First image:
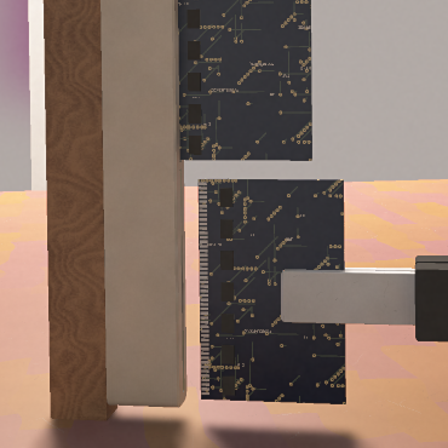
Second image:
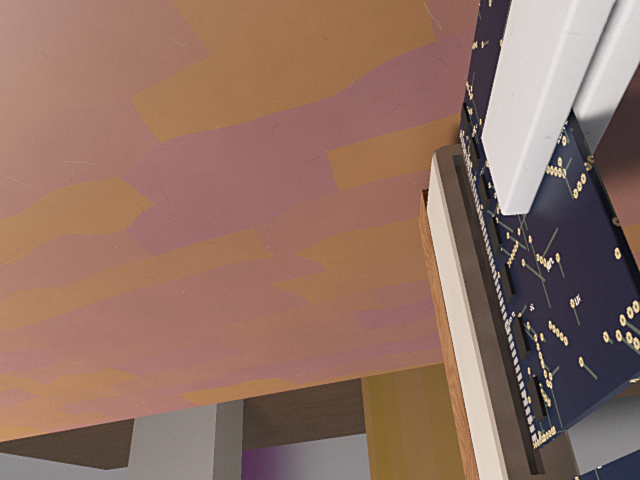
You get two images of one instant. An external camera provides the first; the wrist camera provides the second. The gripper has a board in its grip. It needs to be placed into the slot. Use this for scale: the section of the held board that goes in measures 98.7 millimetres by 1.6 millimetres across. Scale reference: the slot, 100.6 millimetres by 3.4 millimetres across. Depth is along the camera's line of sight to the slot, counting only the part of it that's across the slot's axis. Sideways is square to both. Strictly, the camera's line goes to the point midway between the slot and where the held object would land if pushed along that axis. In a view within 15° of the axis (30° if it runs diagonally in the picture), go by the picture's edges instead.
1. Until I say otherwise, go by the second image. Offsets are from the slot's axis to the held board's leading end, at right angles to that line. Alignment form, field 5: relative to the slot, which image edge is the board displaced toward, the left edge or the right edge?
Left edge
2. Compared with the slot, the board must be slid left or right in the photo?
Right
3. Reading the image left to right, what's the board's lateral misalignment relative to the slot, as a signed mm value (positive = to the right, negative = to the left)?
-2 mm
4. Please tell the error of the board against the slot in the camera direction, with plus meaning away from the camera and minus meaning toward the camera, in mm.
+3 mm
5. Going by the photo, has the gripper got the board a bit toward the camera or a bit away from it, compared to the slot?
A bit away from the camera, 3 mm.
